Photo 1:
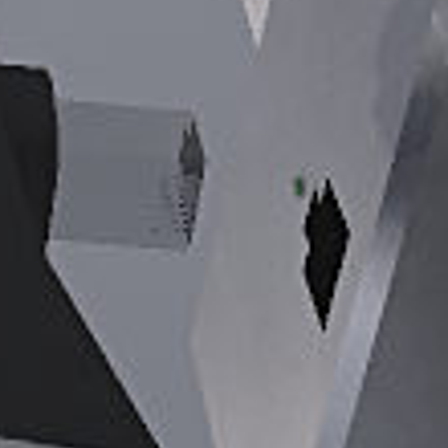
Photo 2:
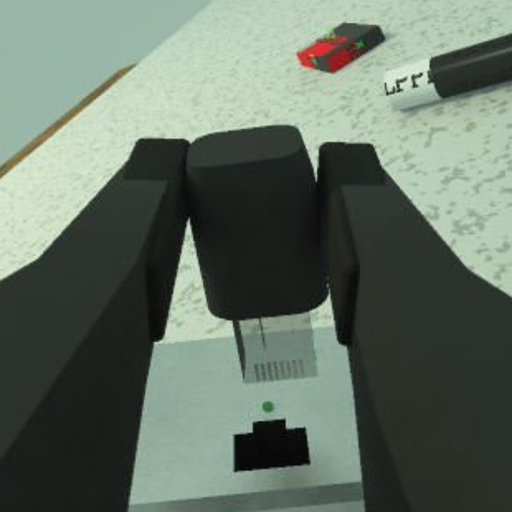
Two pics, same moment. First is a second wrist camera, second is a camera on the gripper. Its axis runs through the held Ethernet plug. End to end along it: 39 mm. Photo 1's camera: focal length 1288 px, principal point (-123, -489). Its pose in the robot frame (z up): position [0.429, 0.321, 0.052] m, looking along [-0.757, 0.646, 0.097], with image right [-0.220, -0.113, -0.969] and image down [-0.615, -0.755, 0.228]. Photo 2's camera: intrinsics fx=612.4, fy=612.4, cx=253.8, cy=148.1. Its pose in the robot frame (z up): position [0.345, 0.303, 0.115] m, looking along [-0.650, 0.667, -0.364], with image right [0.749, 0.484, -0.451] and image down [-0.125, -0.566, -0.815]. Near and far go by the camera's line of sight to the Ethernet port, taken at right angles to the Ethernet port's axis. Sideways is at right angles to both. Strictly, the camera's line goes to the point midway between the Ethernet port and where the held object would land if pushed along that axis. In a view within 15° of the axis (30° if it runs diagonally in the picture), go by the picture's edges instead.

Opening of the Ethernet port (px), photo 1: (325, 253)
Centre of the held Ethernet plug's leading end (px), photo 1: (191, 180)
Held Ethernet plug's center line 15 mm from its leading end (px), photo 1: (45, 168)
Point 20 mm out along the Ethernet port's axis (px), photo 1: (127, 229)
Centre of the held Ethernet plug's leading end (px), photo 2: (280, 366)
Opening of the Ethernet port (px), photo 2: (270, 448)
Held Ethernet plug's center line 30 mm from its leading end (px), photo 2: (253, 204)
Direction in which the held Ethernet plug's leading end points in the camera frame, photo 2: [0.14, 0.91, 0.39]
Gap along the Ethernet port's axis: 13 mm
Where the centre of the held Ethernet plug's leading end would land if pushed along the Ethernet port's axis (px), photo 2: (287, 426)
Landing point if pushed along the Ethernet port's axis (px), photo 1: (319, 196)
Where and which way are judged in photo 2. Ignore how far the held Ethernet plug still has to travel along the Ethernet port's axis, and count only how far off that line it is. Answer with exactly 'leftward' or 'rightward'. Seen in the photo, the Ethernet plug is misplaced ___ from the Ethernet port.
rightward
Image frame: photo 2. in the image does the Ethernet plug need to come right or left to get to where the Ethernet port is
left
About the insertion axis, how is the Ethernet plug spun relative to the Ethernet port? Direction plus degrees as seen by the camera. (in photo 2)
CW 2.5°
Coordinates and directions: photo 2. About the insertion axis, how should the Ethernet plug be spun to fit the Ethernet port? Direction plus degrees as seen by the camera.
CCW 2.5°
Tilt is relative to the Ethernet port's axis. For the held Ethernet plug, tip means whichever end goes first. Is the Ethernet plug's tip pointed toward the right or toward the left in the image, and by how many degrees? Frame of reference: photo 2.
Toward the right, 2.3°
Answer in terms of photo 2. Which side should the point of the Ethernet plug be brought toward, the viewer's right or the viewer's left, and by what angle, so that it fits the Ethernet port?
The viewer's left, 2.3°
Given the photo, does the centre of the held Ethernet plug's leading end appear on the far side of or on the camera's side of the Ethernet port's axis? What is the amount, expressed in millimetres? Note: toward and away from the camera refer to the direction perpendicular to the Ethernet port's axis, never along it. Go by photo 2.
Far side, 4 mm
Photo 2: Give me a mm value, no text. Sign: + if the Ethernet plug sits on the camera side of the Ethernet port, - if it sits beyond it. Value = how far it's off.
-4
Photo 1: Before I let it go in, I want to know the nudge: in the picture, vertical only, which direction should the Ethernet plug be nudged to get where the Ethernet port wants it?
Down
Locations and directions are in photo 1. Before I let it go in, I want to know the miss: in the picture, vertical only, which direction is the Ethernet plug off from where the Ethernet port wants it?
Up
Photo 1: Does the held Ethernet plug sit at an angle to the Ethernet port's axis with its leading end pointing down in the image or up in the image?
Up
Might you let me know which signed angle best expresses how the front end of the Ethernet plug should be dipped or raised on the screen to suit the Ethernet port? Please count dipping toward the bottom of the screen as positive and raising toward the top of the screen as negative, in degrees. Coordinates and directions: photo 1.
+1.7°
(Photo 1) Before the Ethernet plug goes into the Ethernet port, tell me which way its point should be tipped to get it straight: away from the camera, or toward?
Away
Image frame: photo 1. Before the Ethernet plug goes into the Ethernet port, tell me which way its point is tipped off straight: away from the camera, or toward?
Toward
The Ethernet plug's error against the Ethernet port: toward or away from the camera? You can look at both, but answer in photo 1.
Away
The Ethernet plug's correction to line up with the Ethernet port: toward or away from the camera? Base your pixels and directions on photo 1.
Toward
